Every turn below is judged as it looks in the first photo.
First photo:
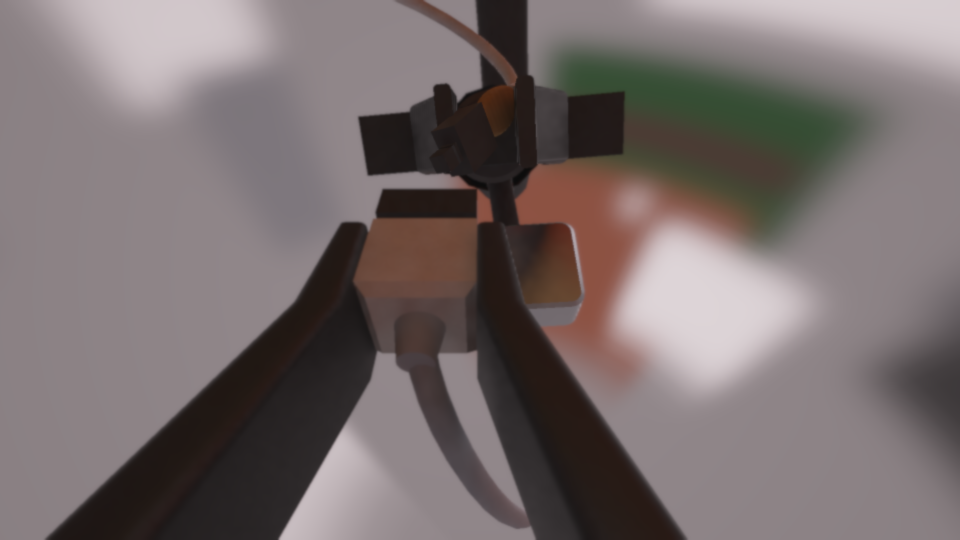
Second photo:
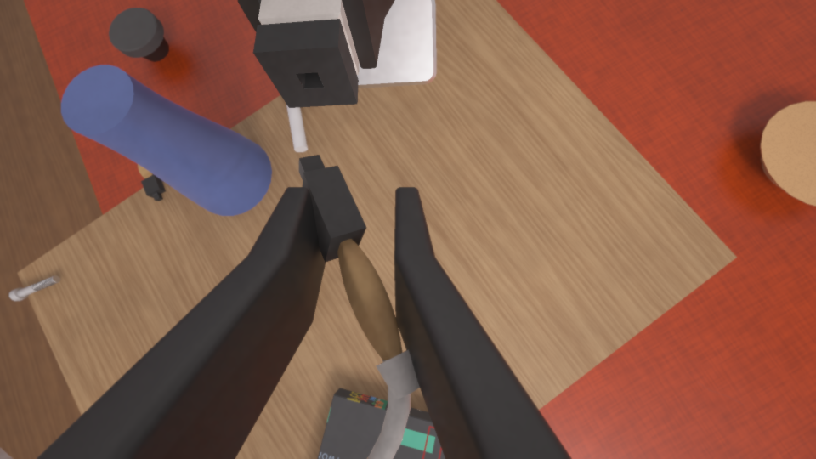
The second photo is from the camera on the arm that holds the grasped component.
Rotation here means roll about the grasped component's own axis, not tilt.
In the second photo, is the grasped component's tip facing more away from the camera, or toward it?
away

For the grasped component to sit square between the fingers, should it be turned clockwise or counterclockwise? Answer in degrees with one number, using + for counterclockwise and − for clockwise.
-18

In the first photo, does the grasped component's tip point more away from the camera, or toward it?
toward
